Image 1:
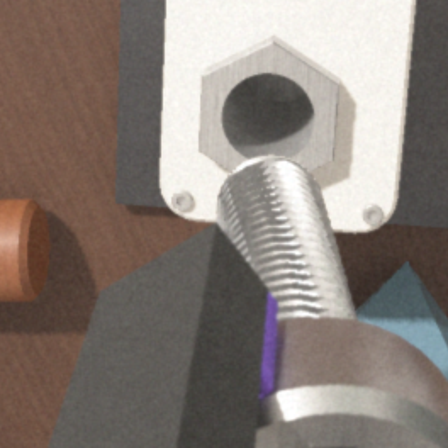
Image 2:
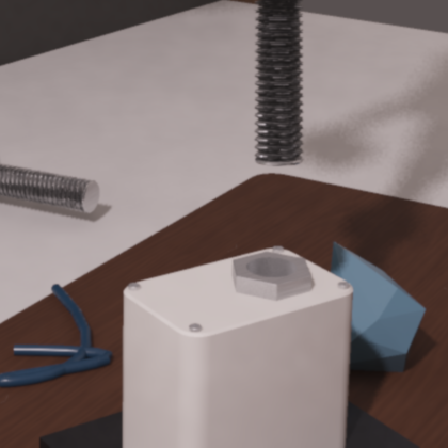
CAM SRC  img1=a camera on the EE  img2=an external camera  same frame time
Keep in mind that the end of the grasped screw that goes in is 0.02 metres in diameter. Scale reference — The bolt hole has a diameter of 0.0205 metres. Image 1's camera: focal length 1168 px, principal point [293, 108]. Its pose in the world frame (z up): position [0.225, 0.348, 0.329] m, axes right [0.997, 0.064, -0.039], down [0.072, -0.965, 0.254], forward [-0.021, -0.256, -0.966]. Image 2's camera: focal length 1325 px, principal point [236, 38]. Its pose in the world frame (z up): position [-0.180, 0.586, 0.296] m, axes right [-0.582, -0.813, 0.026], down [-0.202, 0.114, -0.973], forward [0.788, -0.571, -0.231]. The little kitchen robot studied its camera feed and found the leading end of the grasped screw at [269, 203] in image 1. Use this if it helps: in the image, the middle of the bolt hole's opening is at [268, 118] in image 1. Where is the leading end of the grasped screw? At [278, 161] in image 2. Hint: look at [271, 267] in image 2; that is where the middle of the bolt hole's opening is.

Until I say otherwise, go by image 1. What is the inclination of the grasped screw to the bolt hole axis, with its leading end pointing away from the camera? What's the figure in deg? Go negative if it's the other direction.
-2

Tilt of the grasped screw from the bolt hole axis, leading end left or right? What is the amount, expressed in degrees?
8° left

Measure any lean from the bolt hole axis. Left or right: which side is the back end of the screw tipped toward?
Right

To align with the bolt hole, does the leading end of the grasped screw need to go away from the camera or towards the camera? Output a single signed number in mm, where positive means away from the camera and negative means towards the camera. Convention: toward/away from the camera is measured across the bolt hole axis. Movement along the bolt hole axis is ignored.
-4

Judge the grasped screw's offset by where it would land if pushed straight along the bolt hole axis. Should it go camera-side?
Yes.
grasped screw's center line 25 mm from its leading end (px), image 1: [279, 263]
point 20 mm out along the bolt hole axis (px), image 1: [262, 144]
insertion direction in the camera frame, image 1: [0.04, -0.25, 0.97]
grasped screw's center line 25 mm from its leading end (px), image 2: [278, 99]
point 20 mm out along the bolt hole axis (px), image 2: [273, 220]
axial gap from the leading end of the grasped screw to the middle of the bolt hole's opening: 43 mm
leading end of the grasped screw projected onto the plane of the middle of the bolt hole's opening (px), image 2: [275, 262]
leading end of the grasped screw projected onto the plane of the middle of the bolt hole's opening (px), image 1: [280, 138]

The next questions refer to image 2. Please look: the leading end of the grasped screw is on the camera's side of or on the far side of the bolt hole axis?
far side

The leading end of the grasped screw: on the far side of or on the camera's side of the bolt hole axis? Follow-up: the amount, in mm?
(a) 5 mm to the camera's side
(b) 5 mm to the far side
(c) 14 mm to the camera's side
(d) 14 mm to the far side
b
